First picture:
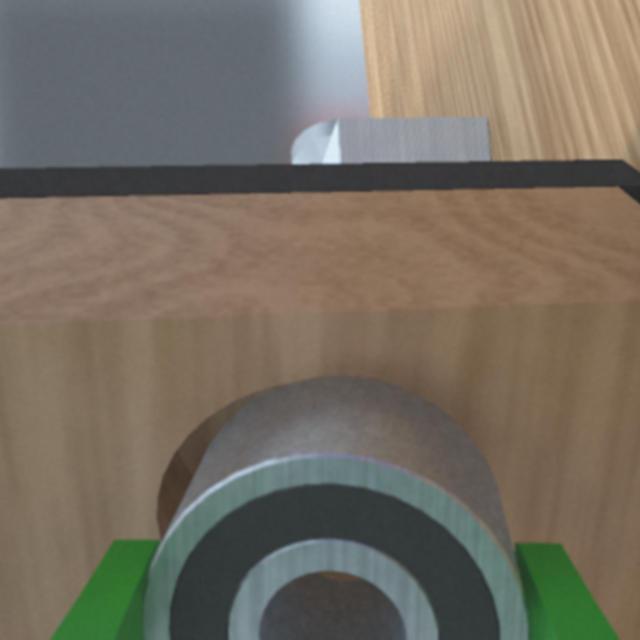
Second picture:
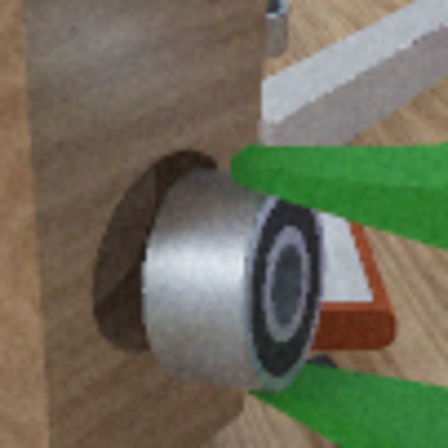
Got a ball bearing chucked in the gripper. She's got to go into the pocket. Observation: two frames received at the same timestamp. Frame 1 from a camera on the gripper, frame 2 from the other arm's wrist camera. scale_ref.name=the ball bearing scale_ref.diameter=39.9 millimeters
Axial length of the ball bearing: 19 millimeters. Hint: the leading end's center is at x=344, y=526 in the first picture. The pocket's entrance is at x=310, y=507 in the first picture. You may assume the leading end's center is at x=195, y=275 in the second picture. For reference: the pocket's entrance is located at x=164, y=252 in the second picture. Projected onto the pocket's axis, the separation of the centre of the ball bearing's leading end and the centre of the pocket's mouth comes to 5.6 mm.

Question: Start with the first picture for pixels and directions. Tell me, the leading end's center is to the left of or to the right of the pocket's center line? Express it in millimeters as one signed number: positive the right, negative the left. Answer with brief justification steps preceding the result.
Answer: Leading end at x=344, y=526, pocket at x=310, y=507
Gap along the axis ≈ 5.6 mm
Pushed straight in, it lands at x=340, y=492
Its miss has a component of 30.6 px to the right
Scale that way ≈ 7.51 px/mm
Offset = 30.6 / 7.51 = 4.1 mm
So: 4.1
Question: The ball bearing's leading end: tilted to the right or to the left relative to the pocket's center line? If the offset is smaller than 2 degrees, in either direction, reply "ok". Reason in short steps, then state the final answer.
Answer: Leading end at x=344, y=526
10 mm back along its center line: x=339, y=579
If it were straight, that would be at x=354, y=595
The difference has a component of 13.9 px to the left
At about 8.83 px/mm, that's 13.9 / 8.83 = 1.6 mm
Its back end leans asin(1.6 / 10) = 9° that way, so its leading end points to the right
So: Right
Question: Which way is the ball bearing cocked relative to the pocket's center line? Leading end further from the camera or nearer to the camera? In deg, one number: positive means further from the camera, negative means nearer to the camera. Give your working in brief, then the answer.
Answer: If it were straight, the ball bearing would be seen about 46° from end-on
It's seen about 33° from end-on
Its back end leans 46 - 33 = 13° nearer to the camera, so its leading end points further from the camera
So: 13
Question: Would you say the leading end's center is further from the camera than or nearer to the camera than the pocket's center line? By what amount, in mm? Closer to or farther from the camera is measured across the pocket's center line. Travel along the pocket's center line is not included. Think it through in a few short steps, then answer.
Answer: The first picture: leading end at x=344, y=526, pocket at x=310, y=507
The second picture: leading end at x=195, y=275, pocket at x=164, y=252
Let g be the gap along the axis, d the offset away from the first picture's camera, and s the offset to the right in the first picture
s ≈ 4.1 mm
In the first picture it looks 2.6 mm out along the axis: 0.7 g + 0.71 d - 0.02 s = 2.6
In the second picture it looks 6.9 mm out along the axis: 0.84 g - 0.39 d + 0.37 s = 6.9
Solving: g = 5.6 mm, d = -1.7 mm
So: Nearer, 1.7 mm
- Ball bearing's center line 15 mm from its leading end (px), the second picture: x=268, y=282
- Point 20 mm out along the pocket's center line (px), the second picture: x=251, y=289
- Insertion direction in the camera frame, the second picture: [-0.82, -0.35, 0.45]
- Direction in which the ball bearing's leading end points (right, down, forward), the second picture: [-0.92, -0.09, 0.38]
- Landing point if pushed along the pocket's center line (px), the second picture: x=172, y=265
